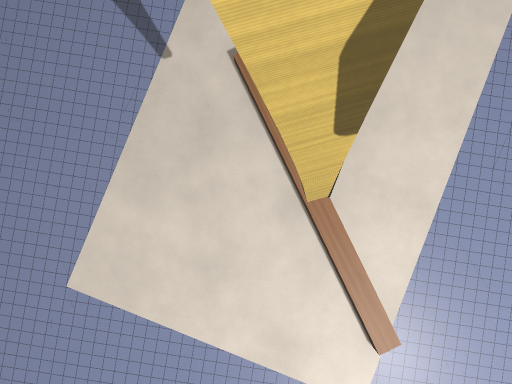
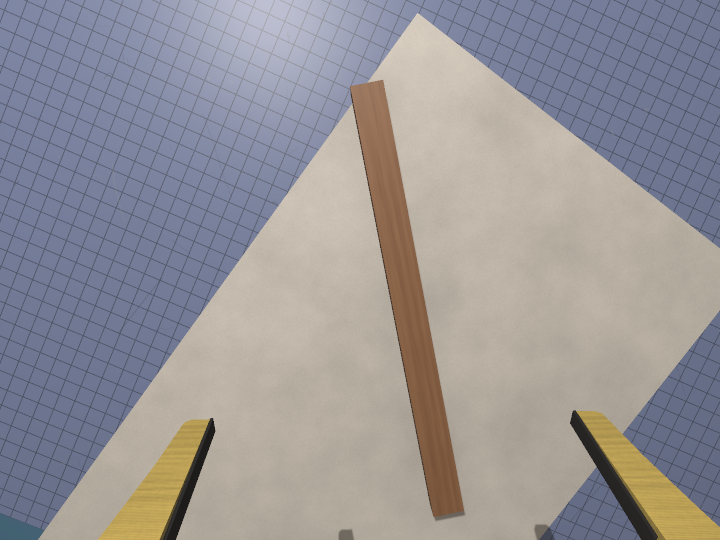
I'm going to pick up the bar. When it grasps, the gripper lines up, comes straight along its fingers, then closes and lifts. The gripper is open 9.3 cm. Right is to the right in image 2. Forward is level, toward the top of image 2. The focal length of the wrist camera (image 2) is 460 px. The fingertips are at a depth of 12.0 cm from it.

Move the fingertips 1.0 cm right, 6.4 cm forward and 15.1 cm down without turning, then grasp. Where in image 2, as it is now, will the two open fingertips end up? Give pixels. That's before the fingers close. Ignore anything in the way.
(307, 210) and (467, 207)

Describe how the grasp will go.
It's held firmly, and lifts cleanly.

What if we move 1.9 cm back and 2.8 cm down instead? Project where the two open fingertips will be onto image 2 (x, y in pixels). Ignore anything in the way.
(241, 446) and (528, 439)
